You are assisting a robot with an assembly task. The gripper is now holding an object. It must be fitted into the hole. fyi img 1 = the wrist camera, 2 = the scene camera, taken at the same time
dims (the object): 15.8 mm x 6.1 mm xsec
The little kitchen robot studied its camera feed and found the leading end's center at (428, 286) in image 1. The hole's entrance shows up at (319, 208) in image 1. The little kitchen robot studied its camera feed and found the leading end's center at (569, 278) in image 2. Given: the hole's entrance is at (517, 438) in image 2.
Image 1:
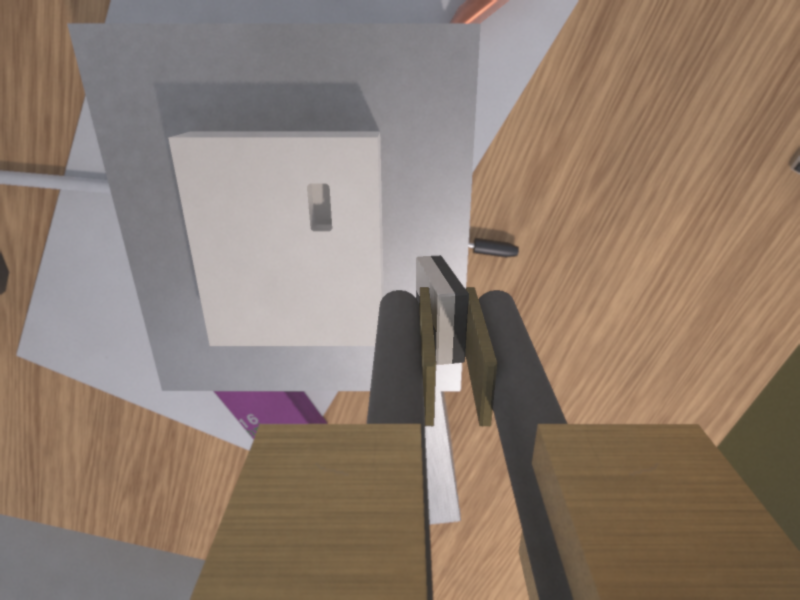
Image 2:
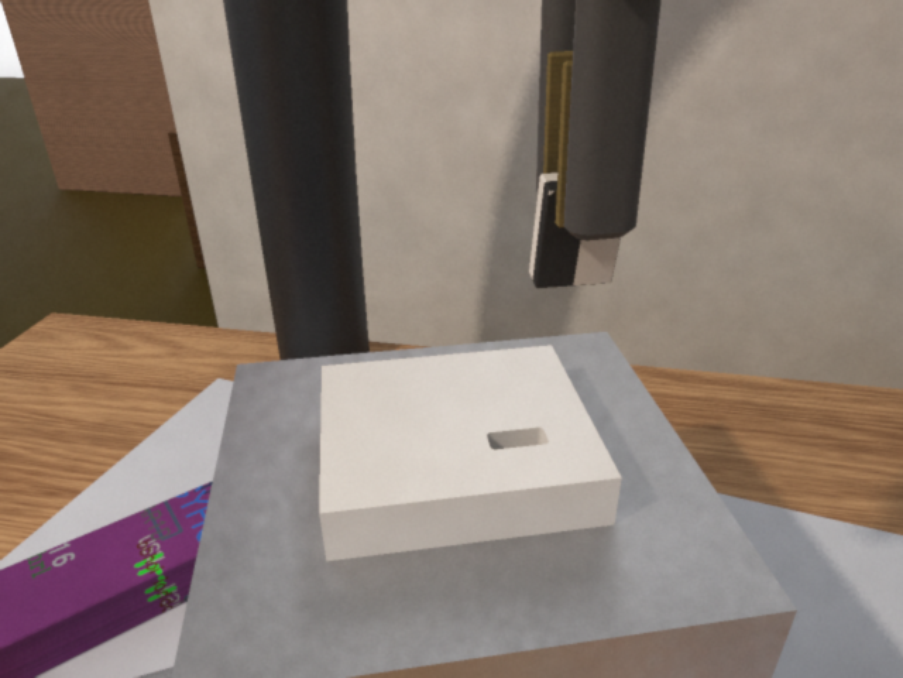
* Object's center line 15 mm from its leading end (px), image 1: (443, 314)
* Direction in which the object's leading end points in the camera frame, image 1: [-0.18, -0.41, 0.89]
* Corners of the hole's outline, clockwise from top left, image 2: (485, 432), (542, 426), (549, 443), (491, 450)
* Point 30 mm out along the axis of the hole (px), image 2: (521, 353)
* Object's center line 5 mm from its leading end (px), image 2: (573, 257)
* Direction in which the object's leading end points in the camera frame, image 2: [-0.03, 0.75, 0.66]
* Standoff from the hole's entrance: 70.8 mm
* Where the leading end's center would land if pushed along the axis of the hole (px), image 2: (548, 529)
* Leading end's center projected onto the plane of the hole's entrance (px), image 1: (420, 209)
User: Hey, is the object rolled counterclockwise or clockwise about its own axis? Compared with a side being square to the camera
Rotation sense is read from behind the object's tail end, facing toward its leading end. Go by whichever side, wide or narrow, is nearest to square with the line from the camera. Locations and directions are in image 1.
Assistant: Clockwise
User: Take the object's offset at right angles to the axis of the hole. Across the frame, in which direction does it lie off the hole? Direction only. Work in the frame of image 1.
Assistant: right
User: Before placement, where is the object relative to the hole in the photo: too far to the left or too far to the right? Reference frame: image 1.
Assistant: It's too far to the right.
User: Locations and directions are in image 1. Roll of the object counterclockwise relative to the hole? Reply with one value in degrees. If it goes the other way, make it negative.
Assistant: 0
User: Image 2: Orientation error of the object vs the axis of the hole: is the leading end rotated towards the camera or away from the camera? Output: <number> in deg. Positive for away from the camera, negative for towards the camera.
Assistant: 10
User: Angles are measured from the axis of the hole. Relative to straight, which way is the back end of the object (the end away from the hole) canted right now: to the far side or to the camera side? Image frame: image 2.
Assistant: Camera side
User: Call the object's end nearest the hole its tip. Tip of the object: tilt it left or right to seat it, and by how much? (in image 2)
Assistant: Right by 3°
